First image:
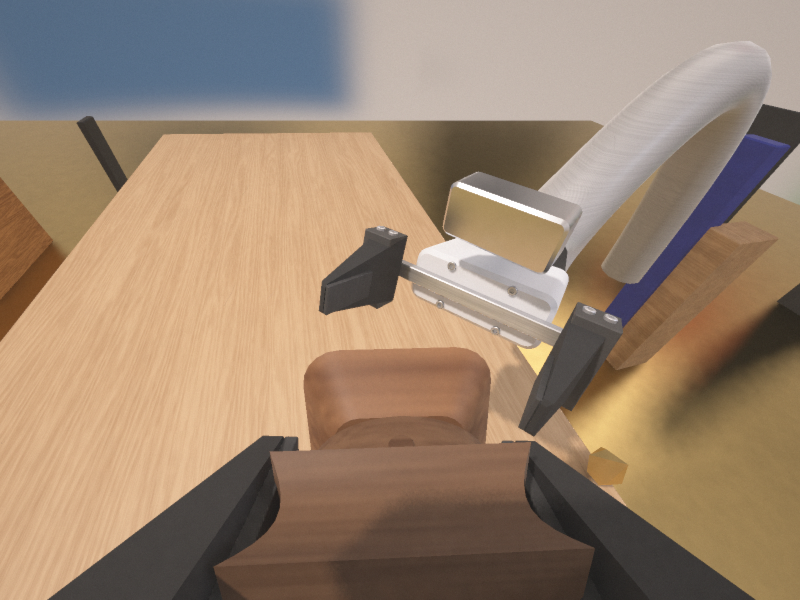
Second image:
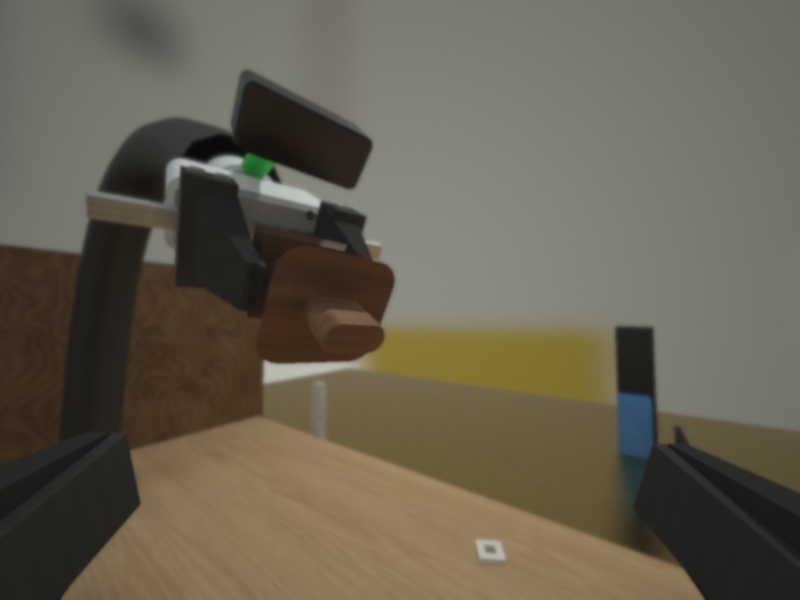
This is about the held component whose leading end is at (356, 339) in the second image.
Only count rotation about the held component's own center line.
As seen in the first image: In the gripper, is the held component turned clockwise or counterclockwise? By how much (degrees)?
counterclockwise, 4°
